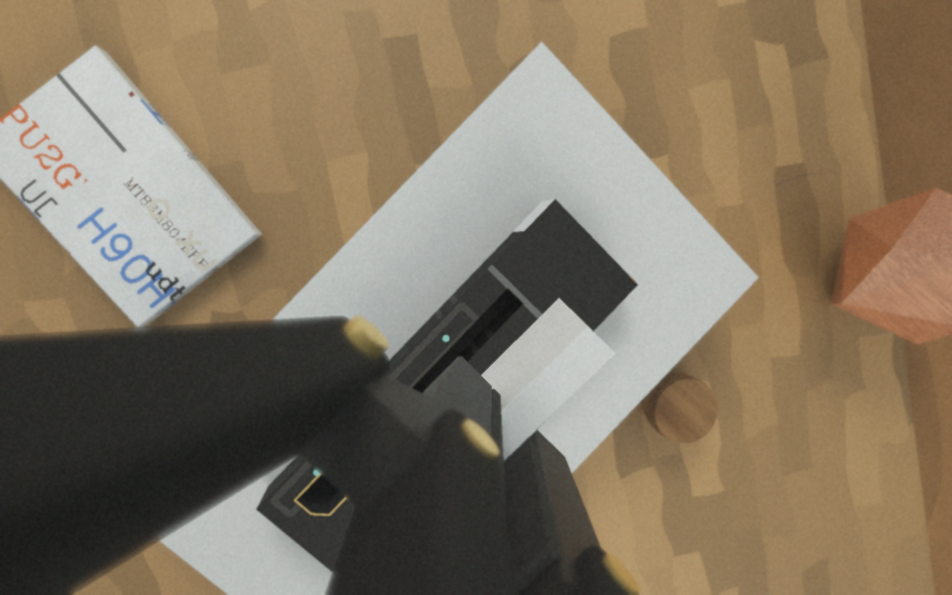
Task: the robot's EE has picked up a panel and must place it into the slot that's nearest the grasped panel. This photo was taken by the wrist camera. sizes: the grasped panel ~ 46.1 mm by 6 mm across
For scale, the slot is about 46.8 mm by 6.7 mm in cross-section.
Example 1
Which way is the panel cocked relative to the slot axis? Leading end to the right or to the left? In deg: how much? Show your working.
Leading end at [494, 381]
10 mm back along its center line: [494, 392]
If it were straight, that would be at [502, 392]
The difference has a component of 7.3 px to the left
At about 4.81 px/mm, that's 7.3 / 4.81 = 1.5 mm
Its tail end leans asin(1.5 / 10) = 9° that way, so its leading end points to the right
Answer: Right, 9°
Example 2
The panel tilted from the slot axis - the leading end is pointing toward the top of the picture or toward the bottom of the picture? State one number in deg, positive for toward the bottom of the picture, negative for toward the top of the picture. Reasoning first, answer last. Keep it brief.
Leading end at [494, 381]
10 mm back along its center line: [494, 392]
If it were straight, that would be at [502, 392]
The difference has a component of 0.2 px toward the bottom of the picture
At about 4.76 px/mm, that's 0.2 / 4.76 = 0.0 mm
Its tail end leans asin(0.0 / 10) = 0° that way
Answer: 0
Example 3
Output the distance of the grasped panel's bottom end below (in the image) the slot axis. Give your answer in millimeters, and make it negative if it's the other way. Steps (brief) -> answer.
Leading end at [494, 381], slot at [461, 352]
Gap along the axis ≈ 47.6 mm
Pushed straight in, it lands at [469, 343]
Its miss has a component of 9.0 px toward the top of the picture
Scale that way ≈ 3.31 px/mm
Offset = 9.0 / 3.31 = 2.7 mm
Answer: -2.7
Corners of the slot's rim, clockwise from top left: [507, 288], [523, 303], [414, 416], [398, 402]
